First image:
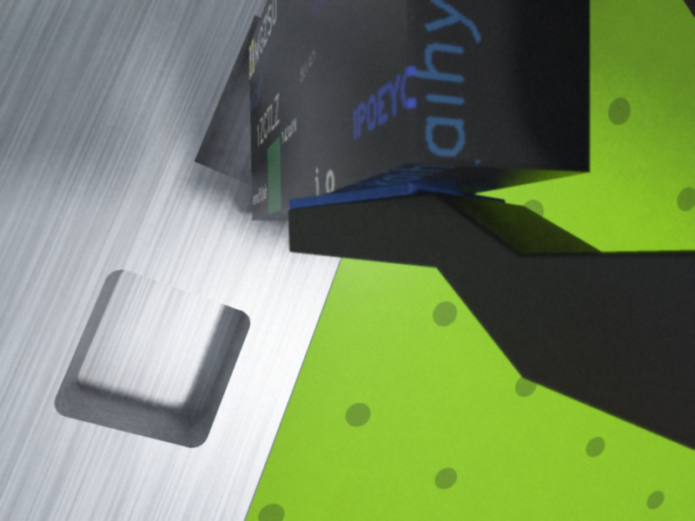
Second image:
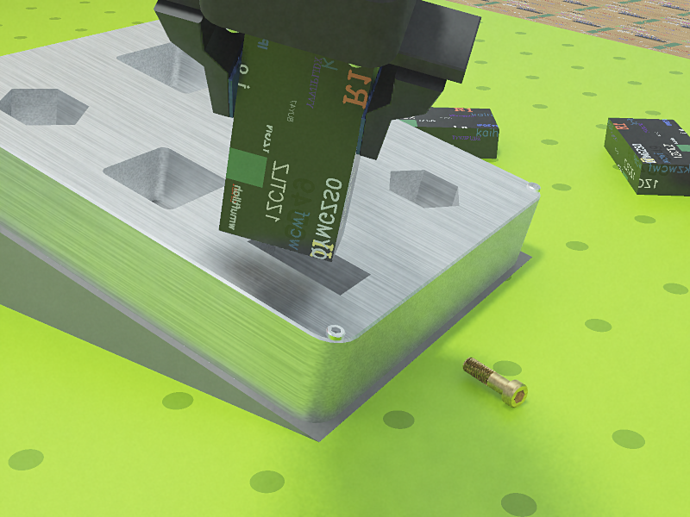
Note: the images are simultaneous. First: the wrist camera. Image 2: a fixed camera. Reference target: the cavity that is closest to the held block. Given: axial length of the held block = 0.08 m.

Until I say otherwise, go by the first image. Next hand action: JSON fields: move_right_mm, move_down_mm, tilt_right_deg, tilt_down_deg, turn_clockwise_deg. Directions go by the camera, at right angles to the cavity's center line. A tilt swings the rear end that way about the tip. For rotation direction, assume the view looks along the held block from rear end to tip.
{"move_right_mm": -5.1, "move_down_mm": -10.3, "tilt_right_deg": -2, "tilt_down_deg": -1, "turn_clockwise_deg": 22}
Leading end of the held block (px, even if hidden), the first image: (289, 137)
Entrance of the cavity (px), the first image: (261, 104)
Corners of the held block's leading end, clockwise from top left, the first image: (250, 50), (323, 59), (325, 219), (253, 218)
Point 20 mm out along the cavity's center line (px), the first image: (275, 76)
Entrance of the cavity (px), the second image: (308, 257)
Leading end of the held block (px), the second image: (282, 233)
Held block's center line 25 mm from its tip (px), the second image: (293, 170)
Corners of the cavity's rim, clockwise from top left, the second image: (247, 241), (280, 223), (371, 274), (340, 295)
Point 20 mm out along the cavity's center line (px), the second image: (320, 209)
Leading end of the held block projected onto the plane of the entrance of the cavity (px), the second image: (277, 256)
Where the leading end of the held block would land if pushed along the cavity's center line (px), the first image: (281, 146)

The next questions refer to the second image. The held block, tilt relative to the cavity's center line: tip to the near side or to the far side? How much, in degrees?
1° to the far side

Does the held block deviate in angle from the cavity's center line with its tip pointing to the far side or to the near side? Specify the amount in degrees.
1° to the far side
